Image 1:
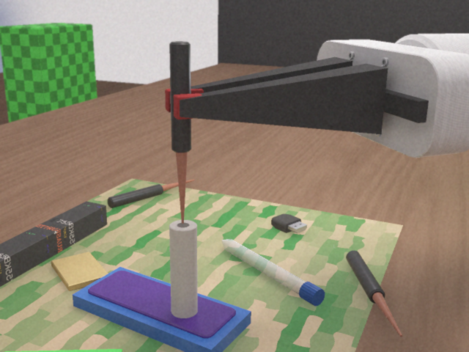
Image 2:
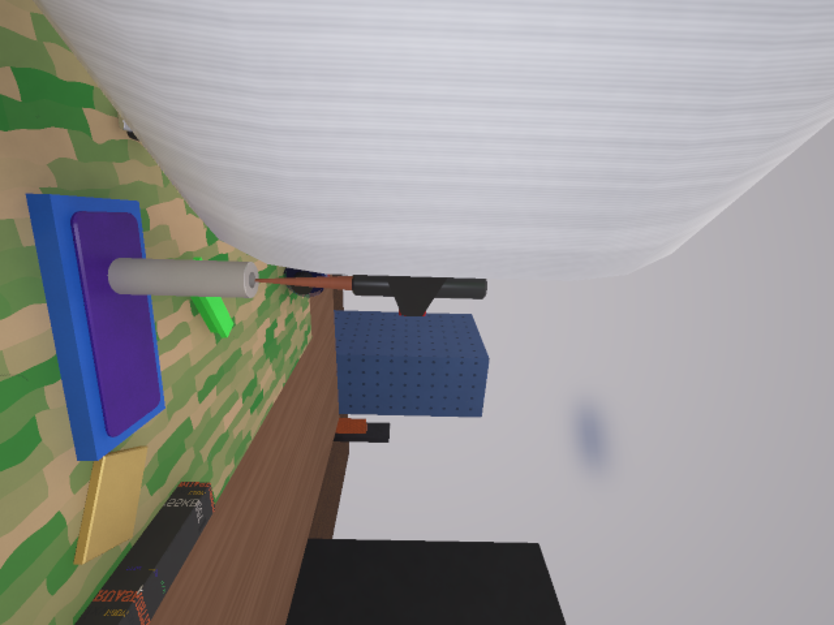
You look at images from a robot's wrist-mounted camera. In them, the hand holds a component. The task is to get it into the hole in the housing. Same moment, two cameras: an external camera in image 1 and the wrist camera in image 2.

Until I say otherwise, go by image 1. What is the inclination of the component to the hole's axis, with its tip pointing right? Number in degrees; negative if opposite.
0.0
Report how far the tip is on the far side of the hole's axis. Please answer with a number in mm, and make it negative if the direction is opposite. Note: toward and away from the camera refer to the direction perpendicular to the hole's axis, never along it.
0
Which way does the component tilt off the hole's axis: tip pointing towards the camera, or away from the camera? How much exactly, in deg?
0.0°
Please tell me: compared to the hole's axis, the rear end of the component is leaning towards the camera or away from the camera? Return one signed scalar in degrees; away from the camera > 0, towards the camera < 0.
0.0
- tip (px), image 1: [182, 223]
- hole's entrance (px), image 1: [183, 225]
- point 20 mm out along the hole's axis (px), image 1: [182, 191]
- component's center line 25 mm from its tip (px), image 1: [182, 180]
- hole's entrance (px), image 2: [252, 280]
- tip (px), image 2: [255, 280]
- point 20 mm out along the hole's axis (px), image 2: [299, 281]
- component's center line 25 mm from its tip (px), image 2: [313, 282]
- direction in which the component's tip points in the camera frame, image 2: [-1.00, -0.03, -0.02]
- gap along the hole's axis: 1 mm
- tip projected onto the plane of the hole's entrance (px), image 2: [252, 280]
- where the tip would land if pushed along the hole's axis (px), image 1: [182, 225]
